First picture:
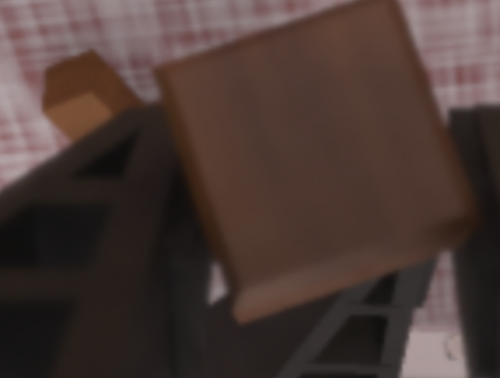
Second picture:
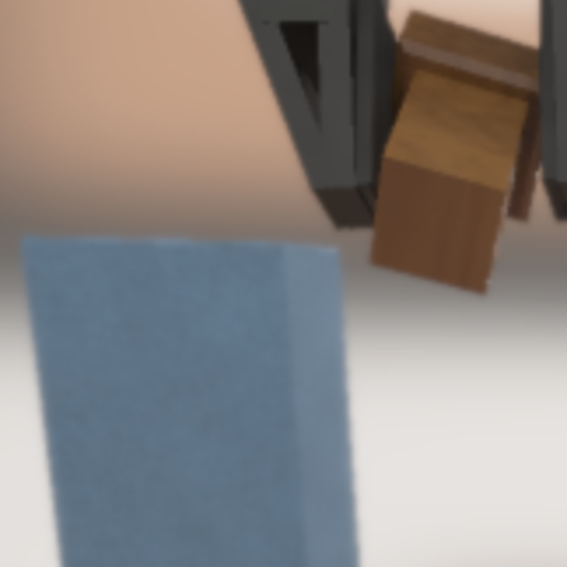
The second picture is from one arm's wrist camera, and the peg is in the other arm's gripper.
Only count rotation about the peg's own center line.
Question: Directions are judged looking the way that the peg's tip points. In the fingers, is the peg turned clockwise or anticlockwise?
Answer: Anticlockwise
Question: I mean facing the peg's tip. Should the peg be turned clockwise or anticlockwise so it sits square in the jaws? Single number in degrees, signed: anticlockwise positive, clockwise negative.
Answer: 19
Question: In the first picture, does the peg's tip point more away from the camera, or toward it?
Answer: Away
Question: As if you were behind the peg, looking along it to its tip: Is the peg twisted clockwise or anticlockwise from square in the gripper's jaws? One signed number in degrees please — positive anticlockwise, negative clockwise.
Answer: 19
